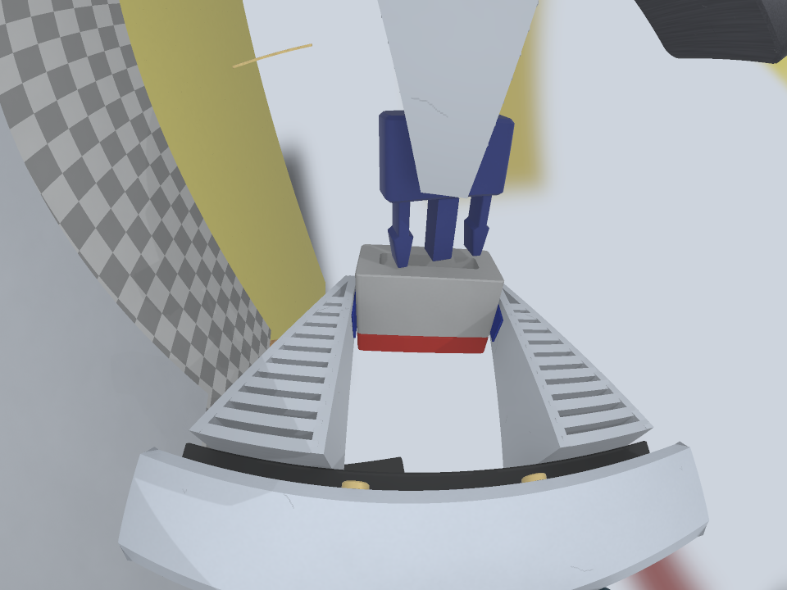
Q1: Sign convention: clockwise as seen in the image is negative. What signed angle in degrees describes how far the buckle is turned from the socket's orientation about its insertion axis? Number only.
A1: 16
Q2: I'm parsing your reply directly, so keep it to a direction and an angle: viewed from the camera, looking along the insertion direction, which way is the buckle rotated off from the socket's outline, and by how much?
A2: counterclockwise 16°
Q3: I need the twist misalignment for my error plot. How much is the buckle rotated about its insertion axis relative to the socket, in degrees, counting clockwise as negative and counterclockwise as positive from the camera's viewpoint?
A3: 16°
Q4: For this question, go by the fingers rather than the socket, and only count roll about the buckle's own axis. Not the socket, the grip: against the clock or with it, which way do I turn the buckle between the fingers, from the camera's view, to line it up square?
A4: with
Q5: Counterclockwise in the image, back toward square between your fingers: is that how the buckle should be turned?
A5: No
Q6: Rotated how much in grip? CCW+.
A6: +28°
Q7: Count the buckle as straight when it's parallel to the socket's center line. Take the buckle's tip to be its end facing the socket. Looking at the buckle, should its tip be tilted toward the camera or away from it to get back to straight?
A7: toward
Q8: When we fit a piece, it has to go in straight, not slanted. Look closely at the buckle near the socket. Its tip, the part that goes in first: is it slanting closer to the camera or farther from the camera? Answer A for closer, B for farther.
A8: B
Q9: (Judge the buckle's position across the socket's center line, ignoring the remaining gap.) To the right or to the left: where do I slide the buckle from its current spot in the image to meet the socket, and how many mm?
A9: To the left, 2.3 mm
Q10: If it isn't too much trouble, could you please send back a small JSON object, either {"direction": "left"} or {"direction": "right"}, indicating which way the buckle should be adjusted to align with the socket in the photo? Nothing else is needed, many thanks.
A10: {"direction": "left"}
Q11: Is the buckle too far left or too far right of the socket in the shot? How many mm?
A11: Right, 2.3 mm
